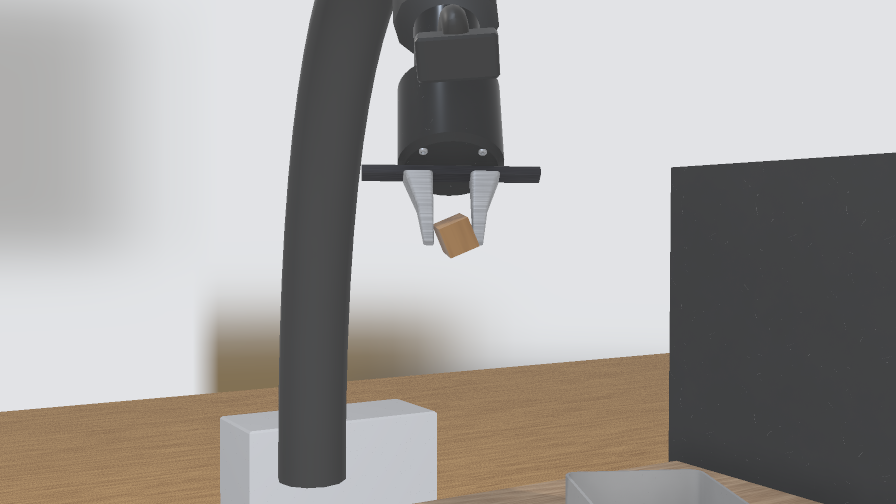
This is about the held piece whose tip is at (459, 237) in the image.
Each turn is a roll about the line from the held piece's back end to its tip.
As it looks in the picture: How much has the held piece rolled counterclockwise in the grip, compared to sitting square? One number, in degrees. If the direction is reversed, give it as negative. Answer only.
23
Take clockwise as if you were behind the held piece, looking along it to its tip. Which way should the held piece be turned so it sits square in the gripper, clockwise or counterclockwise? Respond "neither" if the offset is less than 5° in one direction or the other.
counterclockwise
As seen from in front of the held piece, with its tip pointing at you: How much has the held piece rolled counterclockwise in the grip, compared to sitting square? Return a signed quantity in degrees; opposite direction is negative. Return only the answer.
23
